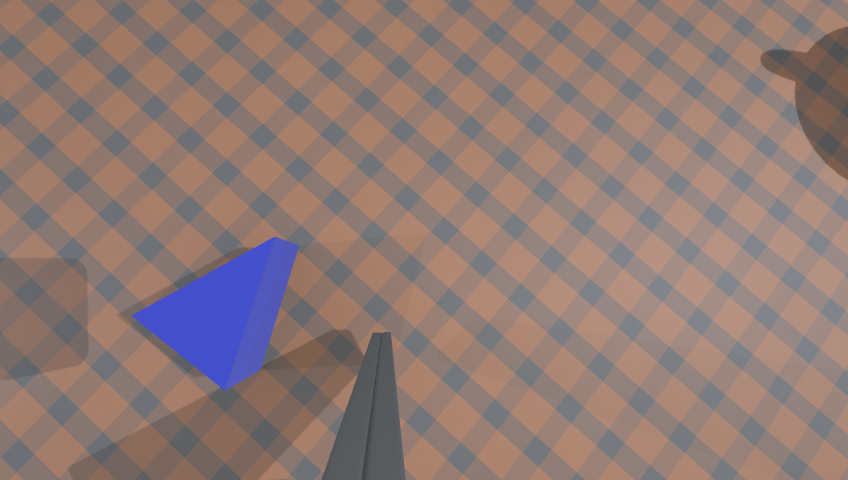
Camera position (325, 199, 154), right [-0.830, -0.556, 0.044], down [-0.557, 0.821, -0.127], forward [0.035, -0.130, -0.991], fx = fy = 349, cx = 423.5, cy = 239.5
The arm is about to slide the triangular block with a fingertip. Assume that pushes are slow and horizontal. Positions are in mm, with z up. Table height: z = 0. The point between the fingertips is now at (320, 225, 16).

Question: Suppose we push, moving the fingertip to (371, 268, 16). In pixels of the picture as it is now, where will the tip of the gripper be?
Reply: (201, 369)

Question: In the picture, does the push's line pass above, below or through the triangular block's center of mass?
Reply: Below it

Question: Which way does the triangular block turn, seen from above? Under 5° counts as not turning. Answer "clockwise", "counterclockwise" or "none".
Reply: clockwise
